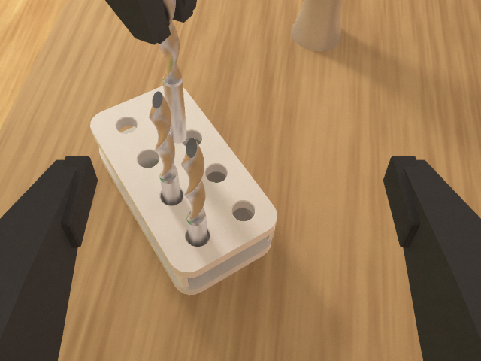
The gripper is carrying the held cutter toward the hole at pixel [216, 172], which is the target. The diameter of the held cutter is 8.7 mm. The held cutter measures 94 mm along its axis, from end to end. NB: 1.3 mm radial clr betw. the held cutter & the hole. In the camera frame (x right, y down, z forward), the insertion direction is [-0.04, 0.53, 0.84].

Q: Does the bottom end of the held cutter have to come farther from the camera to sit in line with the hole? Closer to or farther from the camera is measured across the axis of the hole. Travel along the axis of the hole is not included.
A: No

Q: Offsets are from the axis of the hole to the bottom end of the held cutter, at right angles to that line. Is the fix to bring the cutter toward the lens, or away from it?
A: Toward the lens, 16.0 mm.
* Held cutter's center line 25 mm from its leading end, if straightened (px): [175, 105]
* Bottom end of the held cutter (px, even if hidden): [178, 137]
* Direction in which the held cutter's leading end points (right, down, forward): [-0.04, 0.53, 0.84]
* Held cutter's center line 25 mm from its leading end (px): [175, 105]
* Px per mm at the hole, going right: 1.9
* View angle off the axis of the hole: 33°
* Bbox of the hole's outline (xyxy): [205, 163, 227, 182]
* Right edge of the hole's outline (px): [227, 172]
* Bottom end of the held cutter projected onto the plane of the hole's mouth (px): [179, 149]
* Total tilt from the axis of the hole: 0°
